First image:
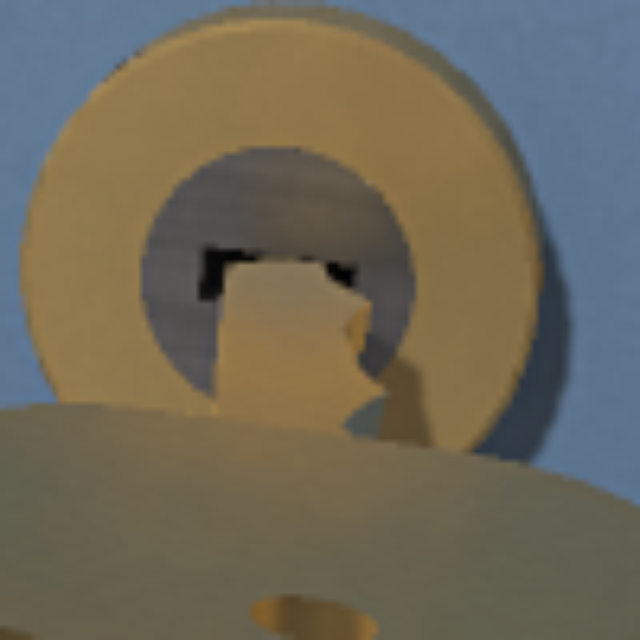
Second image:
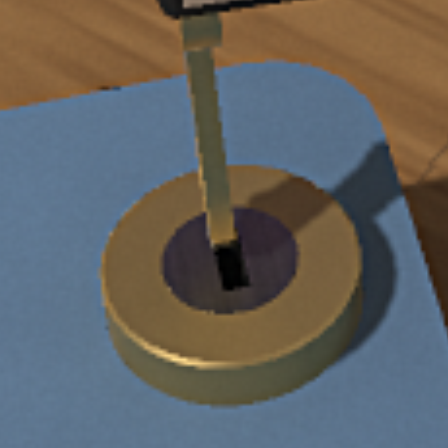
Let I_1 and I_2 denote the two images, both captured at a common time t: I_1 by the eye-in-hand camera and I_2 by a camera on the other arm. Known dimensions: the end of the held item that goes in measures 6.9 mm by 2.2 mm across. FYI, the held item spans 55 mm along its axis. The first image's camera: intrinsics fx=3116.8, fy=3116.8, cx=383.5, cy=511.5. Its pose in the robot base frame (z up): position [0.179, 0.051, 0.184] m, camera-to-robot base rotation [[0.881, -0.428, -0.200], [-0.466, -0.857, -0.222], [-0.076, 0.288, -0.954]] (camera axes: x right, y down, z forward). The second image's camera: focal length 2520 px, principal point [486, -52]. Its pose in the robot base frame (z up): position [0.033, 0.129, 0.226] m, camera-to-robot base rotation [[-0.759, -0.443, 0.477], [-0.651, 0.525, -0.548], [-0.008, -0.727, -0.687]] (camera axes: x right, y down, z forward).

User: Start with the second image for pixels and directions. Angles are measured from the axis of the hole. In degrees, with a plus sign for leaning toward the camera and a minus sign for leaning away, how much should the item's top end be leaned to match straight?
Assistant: +6°
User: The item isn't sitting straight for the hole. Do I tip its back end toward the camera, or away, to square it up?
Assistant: Toward
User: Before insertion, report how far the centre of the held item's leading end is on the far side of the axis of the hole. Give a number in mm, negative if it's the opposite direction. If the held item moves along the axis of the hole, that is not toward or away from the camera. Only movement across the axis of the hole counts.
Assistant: +1.1
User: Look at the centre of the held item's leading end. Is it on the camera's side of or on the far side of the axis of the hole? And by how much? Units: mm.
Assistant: 1.1 mm to the far side
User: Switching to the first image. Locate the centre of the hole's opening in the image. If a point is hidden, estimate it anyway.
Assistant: [277, 283]
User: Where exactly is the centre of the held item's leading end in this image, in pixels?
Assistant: [298, 284]
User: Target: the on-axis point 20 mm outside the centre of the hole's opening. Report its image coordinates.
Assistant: [223, 391]
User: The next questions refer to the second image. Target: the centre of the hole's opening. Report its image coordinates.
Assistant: [230, 259]
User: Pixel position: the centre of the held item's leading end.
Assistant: [221, 240]
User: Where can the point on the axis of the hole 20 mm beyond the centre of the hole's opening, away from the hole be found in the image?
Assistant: [212, 112]
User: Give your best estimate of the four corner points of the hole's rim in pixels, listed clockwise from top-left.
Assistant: [209, 233], [236, 228], [251, 286], [223, 292]
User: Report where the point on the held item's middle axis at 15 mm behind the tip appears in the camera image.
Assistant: [206, 118]
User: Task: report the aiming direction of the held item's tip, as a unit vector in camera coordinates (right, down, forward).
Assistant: [0.03, 0.79, 0.61]
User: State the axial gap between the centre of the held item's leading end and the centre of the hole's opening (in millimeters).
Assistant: 1.7
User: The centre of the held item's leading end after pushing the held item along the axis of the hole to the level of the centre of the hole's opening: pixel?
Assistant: [223, 251]
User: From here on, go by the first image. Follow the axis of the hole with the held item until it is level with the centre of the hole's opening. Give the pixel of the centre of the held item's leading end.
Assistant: [302, 276]
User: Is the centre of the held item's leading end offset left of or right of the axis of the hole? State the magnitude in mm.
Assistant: 1.2 mm right
